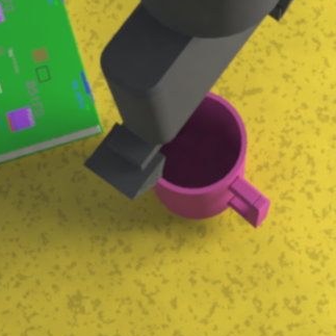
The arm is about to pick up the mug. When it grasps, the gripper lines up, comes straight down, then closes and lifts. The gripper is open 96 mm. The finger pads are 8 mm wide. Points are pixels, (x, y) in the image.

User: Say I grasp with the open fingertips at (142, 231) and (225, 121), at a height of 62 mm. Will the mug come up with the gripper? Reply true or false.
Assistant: false
